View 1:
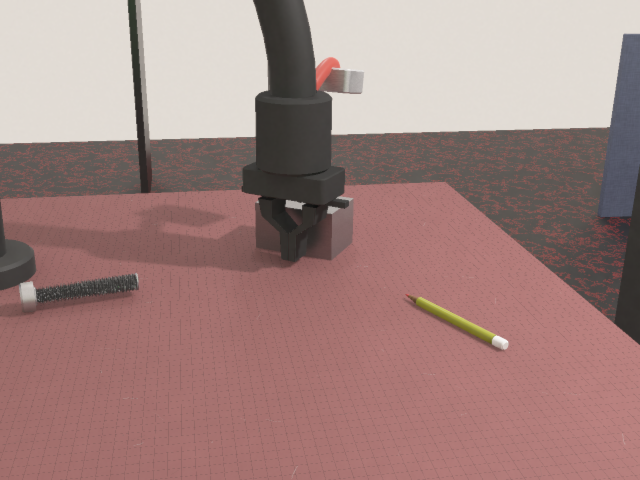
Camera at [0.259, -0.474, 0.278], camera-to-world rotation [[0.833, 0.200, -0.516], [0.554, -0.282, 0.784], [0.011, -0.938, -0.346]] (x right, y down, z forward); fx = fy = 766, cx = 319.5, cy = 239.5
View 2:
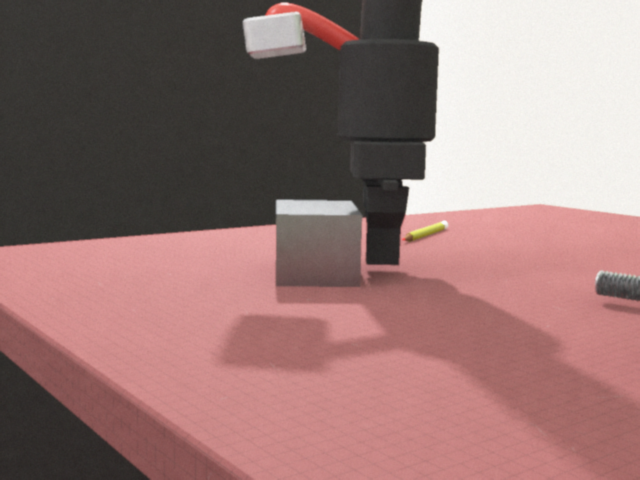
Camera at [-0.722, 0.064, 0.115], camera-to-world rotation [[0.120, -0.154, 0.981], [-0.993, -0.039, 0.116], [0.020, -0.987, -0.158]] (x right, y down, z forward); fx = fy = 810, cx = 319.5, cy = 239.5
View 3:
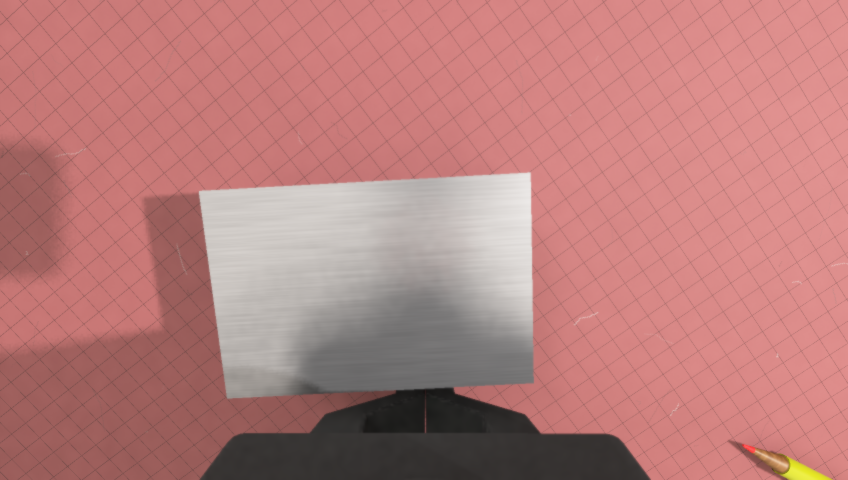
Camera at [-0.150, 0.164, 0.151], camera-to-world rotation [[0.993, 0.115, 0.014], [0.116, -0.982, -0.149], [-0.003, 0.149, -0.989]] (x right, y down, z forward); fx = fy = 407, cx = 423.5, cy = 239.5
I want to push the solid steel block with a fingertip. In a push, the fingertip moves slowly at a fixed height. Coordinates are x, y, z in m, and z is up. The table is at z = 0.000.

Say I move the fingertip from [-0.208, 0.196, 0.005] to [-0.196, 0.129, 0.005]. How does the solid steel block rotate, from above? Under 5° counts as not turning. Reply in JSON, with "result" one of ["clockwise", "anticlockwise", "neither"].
{"result": "anticlockwise"}
